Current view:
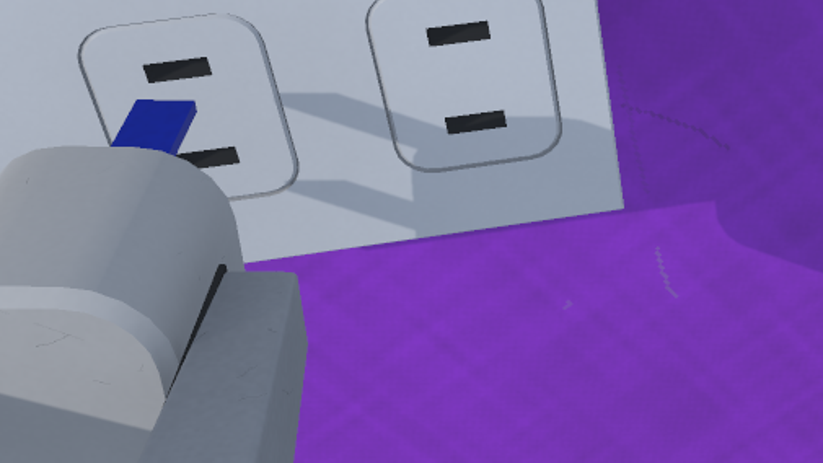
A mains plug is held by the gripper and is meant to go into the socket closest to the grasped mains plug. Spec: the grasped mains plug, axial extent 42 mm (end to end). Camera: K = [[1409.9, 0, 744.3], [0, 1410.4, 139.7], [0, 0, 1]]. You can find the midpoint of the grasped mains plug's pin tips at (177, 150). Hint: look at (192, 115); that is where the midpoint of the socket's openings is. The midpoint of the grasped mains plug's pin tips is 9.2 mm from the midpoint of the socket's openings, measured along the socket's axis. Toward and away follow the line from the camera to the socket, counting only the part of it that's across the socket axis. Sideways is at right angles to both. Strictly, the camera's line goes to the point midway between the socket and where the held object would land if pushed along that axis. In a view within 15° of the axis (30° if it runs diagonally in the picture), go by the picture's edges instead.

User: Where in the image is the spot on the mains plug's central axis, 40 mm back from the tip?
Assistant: (56, 401)

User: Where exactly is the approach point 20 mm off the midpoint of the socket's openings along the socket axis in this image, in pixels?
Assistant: (163, 214)

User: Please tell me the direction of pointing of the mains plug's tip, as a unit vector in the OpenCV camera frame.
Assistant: [-0.06, -0.56, 0.83]

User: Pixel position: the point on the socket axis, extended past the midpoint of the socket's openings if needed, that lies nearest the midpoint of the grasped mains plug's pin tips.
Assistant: (179, 158)

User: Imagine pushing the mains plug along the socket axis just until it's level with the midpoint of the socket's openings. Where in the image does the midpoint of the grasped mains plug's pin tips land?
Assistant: (190, 108)

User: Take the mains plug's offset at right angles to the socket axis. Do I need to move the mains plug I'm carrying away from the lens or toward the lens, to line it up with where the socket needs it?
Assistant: I need to move it away from the lens.

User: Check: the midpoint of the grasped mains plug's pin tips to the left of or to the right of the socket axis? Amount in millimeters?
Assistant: 0 mm

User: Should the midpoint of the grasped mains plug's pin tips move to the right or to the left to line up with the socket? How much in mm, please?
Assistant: 0 mm

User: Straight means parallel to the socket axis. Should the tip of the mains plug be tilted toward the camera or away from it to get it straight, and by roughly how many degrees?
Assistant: Away from the camera, 3°

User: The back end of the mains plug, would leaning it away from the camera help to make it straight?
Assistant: No

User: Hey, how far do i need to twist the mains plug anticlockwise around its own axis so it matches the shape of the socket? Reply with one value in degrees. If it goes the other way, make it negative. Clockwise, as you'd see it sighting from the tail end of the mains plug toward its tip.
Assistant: 6

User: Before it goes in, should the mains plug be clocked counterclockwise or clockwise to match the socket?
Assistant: counterclockwise
